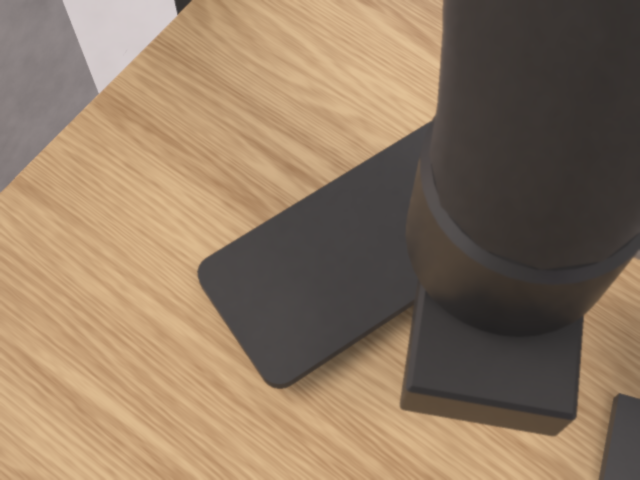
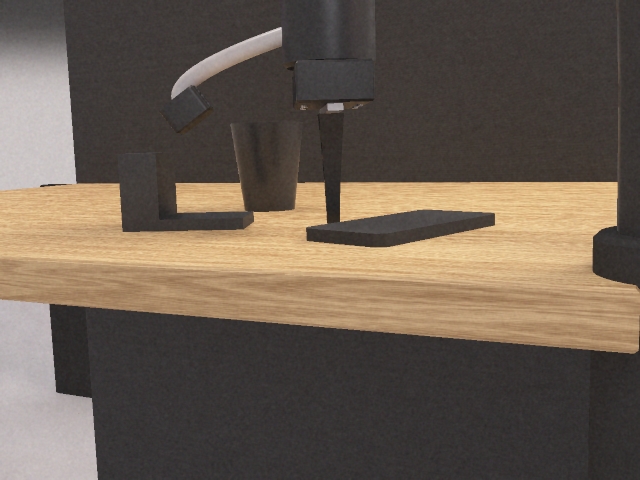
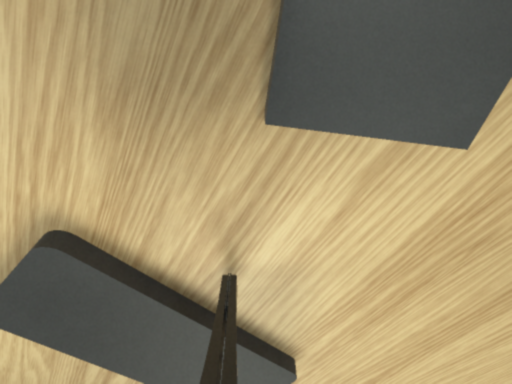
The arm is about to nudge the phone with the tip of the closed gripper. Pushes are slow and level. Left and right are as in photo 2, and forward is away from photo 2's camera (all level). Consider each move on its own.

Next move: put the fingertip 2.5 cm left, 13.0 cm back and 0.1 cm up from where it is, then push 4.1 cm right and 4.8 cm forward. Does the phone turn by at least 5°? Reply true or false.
false

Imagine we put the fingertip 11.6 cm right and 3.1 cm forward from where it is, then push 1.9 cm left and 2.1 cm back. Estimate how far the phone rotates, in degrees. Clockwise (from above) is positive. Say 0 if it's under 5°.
0

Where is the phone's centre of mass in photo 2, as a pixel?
(405, 226)

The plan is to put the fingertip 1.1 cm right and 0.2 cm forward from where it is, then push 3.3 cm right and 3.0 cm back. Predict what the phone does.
It slides along with almost no turn.

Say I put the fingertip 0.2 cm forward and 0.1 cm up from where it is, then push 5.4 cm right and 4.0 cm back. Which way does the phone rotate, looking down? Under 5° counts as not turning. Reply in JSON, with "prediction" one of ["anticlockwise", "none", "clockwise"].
{"prediction": "none"}

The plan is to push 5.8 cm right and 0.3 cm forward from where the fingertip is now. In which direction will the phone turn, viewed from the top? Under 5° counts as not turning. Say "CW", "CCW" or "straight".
CW

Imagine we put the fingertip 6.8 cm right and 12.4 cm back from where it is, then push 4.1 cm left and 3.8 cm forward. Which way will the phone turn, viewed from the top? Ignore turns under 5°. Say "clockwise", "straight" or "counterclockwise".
clockwise

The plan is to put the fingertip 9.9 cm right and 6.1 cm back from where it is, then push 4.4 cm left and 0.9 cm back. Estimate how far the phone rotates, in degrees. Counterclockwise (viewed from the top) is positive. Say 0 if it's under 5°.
-14

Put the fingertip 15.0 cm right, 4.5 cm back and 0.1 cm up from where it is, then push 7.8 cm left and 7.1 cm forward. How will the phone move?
It slides, and turns counterclockwise by about 35° (seen from above).

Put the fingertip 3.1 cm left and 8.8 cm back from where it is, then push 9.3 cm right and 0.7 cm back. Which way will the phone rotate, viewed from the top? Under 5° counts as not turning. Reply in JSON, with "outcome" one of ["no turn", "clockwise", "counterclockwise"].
{"outcome": "counterclockwise"}
